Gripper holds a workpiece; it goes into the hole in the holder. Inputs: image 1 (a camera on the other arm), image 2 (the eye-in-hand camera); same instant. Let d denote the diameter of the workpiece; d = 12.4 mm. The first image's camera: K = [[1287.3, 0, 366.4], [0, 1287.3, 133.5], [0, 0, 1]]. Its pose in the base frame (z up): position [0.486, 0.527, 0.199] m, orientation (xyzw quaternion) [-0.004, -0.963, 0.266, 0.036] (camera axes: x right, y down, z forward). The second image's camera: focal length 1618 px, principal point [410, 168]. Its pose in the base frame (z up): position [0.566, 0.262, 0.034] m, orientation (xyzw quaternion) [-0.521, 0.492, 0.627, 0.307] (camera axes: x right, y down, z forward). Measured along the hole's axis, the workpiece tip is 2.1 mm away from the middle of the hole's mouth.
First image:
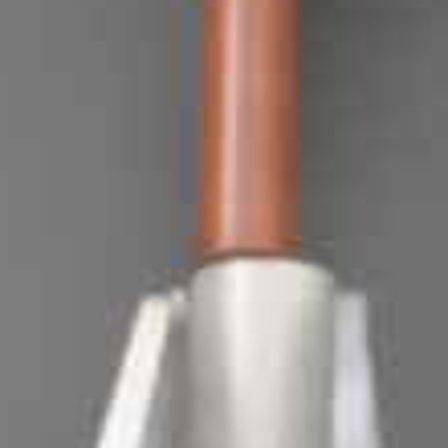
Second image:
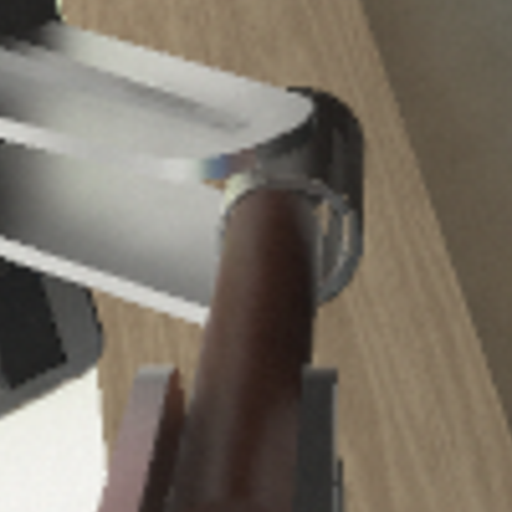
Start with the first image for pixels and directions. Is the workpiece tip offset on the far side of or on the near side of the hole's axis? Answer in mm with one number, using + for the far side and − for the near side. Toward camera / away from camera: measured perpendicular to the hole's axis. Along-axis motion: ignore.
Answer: -1
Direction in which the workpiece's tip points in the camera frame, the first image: [0.02, 0.91, -0.41]
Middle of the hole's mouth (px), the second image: [290, 242]
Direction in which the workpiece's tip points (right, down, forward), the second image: [-0.02, -0.36, 0.93]
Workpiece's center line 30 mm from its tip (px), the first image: [247, 57]
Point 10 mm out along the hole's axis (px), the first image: [265, 210]
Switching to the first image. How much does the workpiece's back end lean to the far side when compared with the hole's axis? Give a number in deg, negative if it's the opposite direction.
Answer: 0
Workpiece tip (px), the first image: [243, 264]
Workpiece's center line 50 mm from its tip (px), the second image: [245, 431]
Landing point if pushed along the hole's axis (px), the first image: [242, 280]
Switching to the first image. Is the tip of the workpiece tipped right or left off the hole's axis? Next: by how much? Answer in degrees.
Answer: 0°
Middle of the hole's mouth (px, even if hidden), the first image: [264, 283]
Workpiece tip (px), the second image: [274, 233]
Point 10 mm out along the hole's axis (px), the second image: [286, 274]
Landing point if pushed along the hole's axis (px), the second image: [275, 226]
